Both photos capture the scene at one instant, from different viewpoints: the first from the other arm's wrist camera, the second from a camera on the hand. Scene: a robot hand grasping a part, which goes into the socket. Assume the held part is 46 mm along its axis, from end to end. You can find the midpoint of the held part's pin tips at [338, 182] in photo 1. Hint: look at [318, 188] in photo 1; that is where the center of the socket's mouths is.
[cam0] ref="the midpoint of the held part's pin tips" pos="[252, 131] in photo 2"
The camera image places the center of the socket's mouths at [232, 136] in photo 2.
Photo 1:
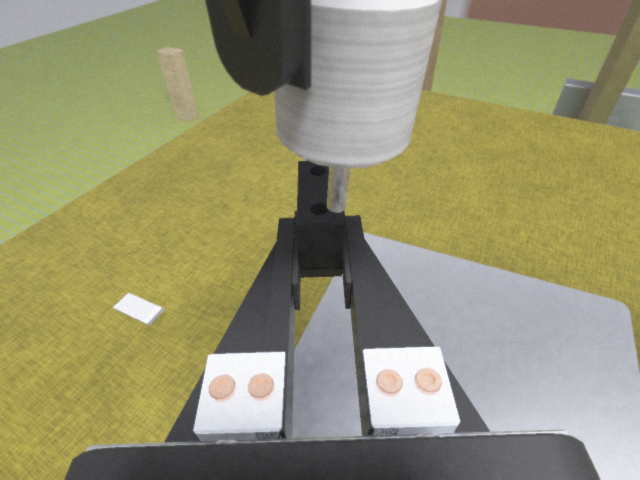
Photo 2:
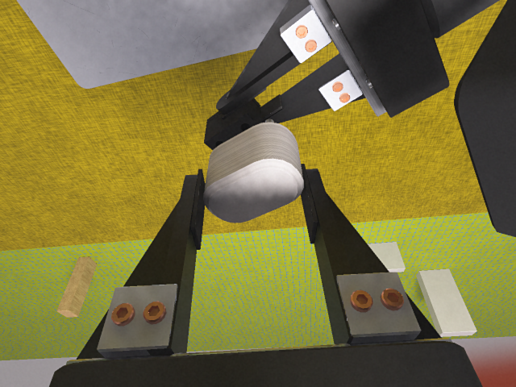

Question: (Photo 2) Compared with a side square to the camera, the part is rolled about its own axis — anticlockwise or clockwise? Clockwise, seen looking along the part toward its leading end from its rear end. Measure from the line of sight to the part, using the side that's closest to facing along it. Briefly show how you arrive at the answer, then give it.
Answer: Across its leading end, its midline runs from [233, 141] to [273, 120]
Square to the camera, that would run from [229, 131] to [276, 131]
So it's rolled about 34° anticlockwise
So: Anticlockwise
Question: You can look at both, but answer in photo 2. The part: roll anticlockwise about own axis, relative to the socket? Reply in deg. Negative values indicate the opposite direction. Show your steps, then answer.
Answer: Across its leading end, its midline runs from [233, 141] to [273, 120]
Matched to the socket, that would run from [235, 143] to [271, 118]
So it's rolled about 6° clockwise
So: -6
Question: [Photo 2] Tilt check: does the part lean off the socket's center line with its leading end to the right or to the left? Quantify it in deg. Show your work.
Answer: Leading end at [252, 131]
30 mm back along its center line: [252, 171]
If it were straight, that would be at [253, 174]
The difference has a component of 1.5 px to the left
At about 2.35 px/mm, that's 1.5 / 2.35 = 0.6 mm
Its rear end leans asin(0.6 / 30) = 1° that way, so its leading end points to the right
So: Right, 1 degree
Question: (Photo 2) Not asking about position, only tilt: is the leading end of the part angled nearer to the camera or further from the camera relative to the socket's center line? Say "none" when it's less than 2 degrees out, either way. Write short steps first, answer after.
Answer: If it were straight, the part would be seen about 37° from end-on
It's seen about 34° from end-on
Its rear end leans 37 - 34 = 3° nearer to the camera, so its leading end points further from the camera
So: Further
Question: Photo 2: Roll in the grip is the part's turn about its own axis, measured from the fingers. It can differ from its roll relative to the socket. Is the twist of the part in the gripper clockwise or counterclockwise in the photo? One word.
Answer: counterclockwise
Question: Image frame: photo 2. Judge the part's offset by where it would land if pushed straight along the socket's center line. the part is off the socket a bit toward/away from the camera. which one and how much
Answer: toward, 15.5 mm
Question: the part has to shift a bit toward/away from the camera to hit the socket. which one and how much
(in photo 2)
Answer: away, 15.5 mm
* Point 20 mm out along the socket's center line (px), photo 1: [316, 129]
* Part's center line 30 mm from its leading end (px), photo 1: [349, 54]
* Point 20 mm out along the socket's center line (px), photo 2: [231, 160]
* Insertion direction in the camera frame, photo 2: [-0.03, -0.75, 0.66]
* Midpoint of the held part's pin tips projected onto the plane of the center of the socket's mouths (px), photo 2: [252, 113]
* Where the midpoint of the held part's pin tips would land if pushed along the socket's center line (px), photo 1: [337, 228]
